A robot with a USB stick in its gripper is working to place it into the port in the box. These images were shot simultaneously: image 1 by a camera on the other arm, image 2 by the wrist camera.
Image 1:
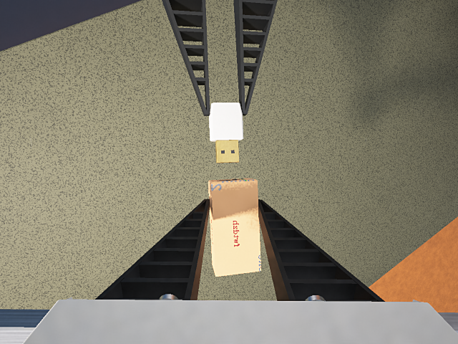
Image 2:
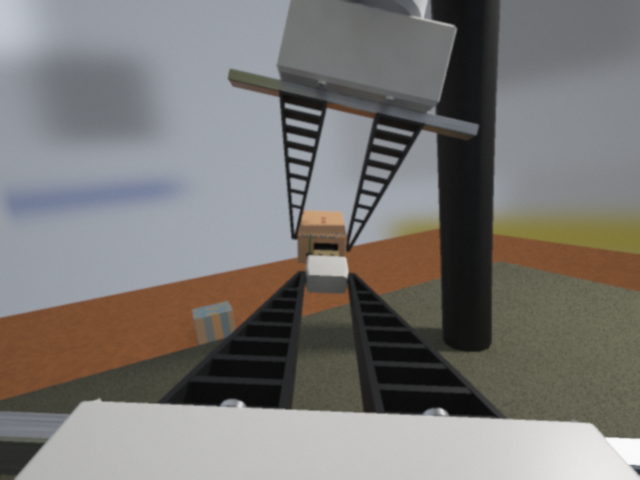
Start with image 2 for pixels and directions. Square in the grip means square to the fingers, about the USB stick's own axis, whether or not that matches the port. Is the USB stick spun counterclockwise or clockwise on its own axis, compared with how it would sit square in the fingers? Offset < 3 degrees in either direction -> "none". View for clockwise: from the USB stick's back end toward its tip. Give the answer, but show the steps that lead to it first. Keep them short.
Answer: Across its tip, its midline runs from (313, 254) to (338, 255)
Square in the fingers, that would run from (313, 254) to (338, 255)
So it's rolled about 0°
Answer: none
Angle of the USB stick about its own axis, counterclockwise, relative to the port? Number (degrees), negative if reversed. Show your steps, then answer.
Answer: Across its tip, its midline runs from (313, 254) to (338, 255)
Matched to the port, that would run from (313, 254) to (338, 255)
So it's rolled about 0°
Answer: 0
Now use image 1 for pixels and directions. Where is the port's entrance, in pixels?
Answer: (228, 180)
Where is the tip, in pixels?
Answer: (227, 162)
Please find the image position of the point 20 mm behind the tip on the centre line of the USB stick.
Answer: (225, 125)
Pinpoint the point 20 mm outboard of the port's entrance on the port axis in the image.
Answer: (226, 143)
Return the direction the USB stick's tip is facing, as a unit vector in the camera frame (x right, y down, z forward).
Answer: [0.05, 1.00, 0.04]
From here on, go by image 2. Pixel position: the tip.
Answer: (326, 254)
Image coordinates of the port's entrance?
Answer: (325, 247)
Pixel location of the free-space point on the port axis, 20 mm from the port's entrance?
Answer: (326, 263)
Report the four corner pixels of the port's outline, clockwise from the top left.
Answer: (313, 242), (338, 243), (338, 252), (313, 251)
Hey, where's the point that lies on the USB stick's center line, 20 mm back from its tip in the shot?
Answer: (326, 272)
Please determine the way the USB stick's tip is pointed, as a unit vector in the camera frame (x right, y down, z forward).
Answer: [0.02, -0.33, 0.94]
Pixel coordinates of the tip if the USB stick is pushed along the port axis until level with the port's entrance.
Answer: (325, 247)
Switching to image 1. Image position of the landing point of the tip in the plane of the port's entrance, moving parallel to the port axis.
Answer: (228, 180)
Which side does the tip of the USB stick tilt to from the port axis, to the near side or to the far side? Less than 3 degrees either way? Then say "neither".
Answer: neither
